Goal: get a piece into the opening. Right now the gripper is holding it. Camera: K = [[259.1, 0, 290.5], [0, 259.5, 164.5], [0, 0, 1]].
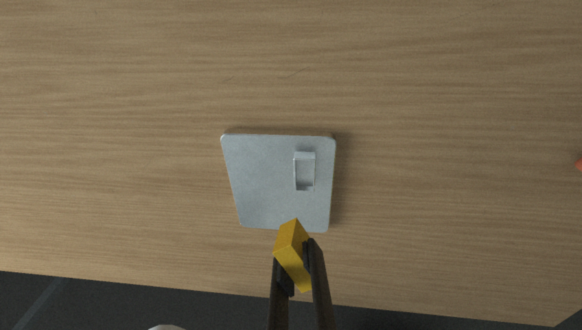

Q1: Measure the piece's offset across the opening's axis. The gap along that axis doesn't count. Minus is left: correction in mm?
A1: -1.8 mm

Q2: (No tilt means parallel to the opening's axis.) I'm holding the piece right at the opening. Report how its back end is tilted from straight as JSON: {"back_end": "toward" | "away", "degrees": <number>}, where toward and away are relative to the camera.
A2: {"back_end": "toward", "degrees": 18}

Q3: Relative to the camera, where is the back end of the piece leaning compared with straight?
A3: Toward the camera

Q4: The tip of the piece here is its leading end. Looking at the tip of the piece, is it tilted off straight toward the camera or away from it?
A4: Away

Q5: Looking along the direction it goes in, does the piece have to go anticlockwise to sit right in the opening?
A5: No

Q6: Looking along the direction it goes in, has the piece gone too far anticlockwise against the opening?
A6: Yes

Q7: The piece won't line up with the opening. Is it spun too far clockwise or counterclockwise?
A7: It's spun 33° too far counterclockwise.

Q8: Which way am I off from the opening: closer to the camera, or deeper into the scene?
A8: Closer to the camera.

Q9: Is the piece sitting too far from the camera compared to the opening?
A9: No

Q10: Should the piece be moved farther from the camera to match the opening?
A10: Yes
